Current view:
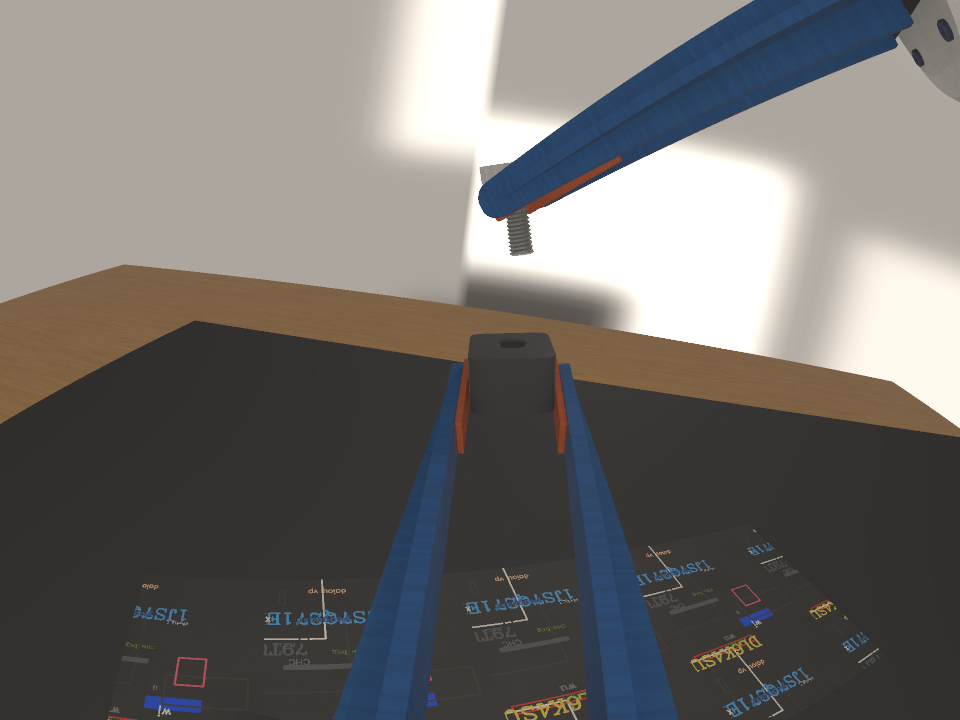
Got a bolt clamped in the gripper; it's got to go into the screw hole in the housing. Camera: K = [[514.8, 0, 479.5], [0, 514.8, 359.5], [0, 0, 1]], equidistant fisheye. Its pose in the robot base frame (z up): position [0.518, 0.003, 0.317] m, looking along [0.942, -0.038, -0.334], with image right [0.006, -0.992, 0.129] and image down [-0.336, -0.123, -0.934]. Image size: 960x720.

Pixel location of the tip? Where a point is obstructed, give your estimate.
[521, 253]
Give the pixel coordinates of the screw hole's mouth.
[512, 343]
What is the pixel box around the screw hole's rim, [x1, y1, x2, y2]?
[499, 339, 525, 347]
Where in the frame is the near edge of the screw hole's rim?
[512, 347]
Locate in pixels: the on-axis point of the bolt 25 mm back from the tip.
[511, 175]
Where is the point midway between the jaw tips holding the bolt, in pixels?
[506, 202]
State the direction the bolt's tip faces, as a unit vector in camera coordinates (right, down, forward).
[0.14, 0.93, 0.34]
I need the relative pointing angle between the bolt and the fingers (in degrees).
67 degrees
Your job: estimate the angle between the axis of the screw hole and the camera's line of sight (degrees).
72 degrees
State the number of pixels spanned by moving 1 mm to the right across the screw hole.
3.1
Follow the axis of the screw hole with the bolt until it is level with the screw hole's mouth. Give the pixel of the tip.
[522, 338]
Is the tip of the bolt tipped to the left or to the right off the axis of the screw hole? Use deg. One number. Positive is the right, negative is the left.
6
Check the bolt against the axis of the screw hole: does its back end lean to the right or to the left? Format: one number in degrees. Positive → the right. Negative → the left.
-6
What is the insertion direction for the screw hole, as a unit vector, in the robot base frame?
[0.00, -0.16, -0.99]
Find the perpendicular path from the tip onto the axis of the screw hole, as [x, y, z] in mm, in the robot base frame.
[-4.8, 3.6, -0.6]
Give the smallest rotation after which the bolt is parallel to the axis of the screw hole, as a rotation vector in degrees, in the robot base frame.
[6, 0, 0]
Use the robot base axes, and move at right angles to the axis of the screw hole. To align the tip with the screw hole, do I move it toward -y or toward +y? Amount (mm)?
+y, 4 mm
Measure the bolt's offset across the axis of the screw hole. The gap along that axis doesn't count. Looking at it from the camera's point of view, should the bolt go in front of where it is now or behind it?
front
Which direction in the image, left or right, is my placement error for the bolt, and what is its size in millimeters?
Right, 3 mm
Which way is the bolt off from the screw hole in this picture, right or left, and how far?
Right, 3 mm
